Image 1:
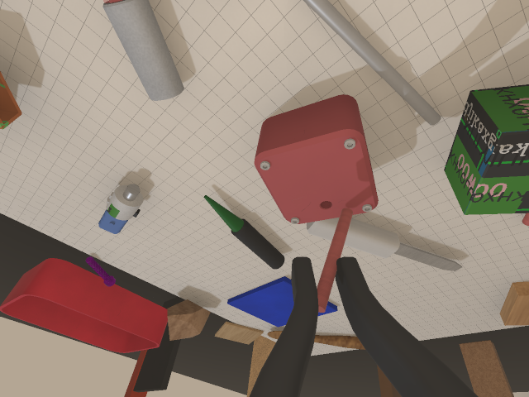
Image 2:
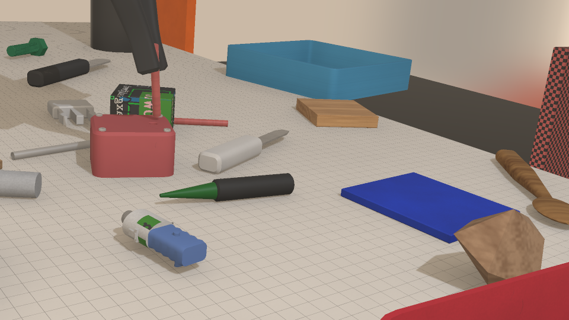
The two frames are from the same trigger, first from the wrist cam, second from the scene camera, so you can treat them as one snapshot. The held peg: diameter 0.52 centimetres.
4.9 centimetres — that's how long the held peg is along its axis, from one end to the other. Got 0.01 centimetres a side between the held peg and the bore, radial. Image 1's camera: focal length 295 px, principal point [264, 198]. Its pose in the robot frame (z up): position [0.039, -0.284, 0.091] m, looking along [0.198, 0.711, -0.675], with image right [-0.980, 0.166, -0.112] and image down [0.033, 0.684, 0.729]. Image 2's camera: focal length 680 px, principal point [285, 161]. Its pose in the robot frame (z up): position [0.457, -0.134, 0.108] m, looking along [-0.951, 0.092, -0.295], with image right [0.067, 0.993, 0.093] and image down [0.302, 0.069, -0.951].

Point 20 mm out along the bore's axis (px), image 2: [154, 92]
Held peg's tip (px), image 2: [156, 115]
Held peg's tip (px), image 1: [347, 211]
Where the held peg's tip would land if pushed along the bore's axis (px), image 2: [156, 119]
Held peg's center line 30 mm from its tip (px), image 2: [155, 72]
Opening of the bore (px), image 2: [153, 123]
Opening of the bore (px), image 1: [326, 205]
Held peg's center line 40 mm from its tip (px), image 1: [324, 287]
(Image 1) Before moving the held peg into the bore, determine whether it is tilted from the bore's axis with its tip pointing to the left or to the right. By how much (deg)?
Right, 16 deg
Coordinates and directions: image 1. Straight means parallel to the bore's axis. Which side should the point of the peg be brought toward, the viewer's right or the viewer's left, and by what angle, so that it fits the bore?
The viewer's left, 16°
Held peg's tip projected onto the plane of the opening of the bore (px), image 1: [346, 206]
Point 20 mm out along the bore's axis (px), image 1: [327, 240]
